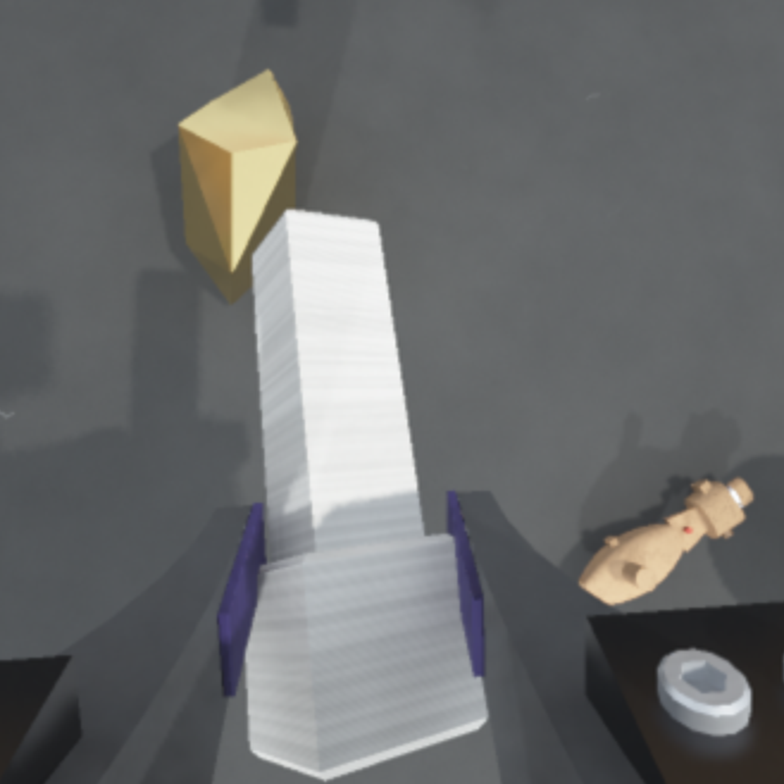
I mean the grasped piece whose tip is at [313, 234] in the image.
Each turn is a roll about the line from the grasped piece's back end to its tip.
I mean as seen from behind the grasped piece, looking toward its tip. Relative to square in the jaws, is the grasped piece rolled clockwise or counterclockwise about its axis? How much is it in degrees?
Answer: Clockwise, 28°
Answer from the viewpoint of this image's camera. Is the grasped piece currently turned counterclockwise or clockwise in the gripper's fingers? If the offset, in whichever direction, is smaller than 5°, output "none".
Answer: Clockwise
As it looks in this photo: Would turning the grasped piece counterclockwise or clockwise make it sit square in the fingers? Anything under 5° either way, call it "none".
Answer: Counterclockwise
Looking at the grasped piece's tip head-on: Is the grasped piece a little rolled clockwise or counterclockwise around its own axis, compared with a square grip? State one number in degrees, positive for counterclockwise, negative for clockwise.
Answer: 28
